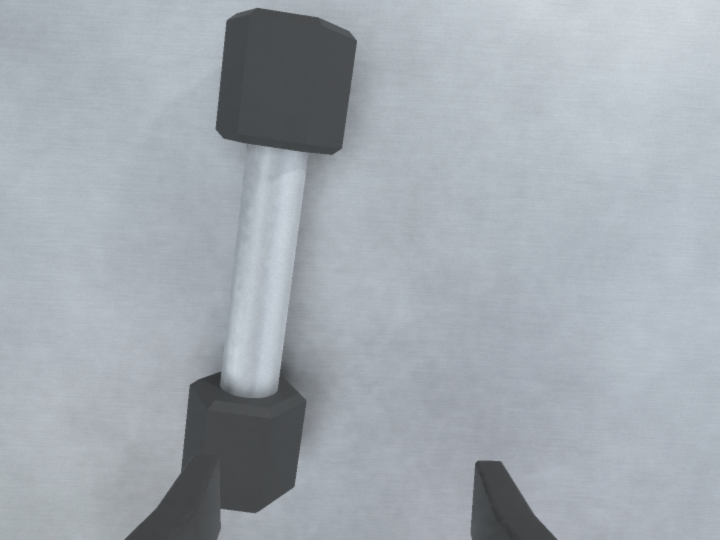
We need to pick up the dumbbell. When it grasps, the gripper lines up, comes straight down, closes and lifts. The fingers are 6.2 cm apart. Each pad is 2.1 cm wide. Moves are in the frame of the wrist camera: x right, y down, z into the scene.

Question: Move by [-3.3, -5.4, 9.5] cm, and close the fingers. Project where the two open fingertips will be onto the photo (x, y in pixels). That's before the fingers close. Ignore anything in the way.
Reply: [188, 273] and [345, 276]

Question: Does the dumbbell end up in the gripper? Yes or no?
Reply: No

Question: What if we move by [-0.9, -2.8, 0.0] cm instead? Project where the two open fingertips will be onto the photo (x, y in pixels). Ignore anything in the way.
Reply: [183, 381] and [436, 387]
